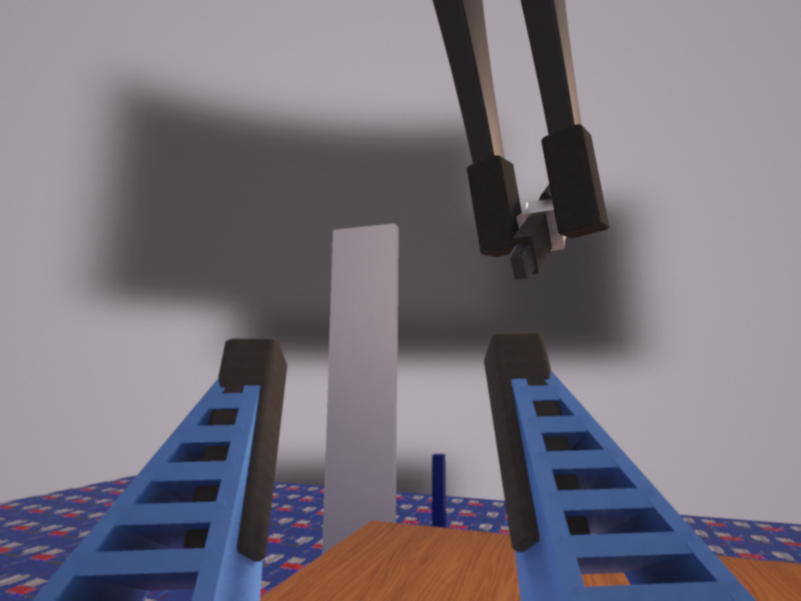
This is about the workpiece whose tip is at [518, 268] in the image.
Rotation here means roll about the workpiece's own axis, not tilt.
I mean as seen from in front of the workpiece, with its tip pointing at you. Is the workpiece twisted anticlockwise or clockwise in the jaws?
clockwise
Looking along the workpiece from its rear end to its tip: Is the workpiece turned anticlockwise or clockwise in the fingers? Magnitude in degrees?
8 degrees anticlockwise
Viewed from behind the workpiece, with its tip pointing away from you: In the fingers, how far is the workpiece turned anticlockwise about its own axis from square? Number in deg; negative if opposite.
+8
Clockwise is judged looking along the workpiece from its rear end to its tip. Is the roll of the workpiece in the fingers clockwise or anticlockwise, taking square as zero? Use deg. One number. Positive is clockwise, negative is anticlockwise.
-8
